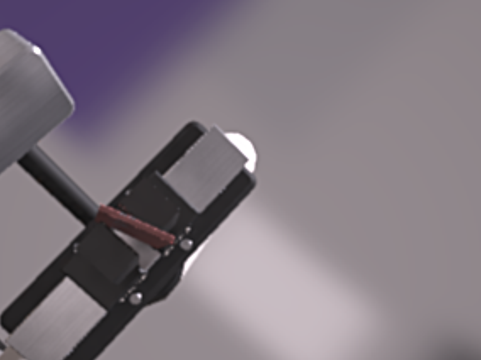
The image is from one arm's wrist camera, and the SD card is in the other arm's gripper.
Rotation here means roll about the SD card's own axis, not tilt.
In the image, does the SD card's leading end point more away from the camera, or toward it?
toward
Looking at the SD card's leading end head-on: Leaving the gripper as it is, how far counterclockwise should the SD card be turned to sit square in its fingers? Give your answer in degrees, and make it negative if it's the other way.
-19
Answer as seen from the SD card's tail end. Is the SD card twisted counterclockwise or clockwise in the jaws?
clockwise
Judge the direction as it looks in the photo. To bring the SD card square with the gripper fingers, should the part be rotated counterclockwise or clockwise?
clockwise
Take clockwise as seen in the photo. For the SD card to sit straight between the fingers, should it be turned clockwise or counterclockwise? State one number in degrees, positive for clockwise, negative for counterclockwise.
19
